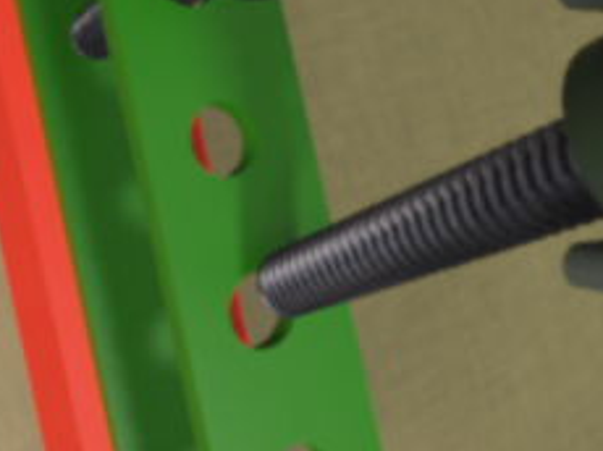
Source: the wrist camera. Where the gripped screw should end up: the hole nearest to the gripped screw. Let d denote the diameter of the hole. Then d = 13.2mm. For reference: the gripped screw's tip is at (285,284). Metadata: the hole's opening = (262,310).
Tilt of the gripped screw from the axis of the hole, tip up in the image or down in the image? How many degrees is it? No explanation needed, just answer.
Down, 13.0°
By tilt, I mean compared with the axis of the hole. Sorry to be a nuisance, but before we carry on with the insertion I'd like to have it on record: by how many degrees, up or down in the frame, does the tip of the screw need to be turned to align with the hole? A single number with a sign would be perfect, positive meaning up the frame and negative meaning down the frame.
+13.0°
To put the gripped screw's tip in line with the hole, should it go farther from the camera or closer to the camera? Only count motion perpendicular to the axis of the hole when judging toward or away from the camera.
Closer
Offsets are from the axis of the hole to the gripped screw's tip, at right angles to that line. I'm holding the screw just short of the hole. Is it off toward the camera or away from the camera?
It's off away from the camera.
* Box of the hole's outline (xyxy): [228, 272, 294, 350]
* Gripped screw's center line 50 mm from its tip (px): (500,199)
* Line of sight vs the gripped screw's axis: 33.4°
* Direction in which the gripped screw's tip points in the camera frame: [-0.47, 0.34, 0.81]
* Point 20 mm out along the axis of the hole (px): (329,318)
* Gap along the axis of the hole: 4.5 mm
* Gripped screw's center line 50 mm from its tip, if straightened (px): (513,296)
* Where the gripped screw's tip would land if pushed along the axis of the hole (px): (271,283)
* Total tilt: 13.0°
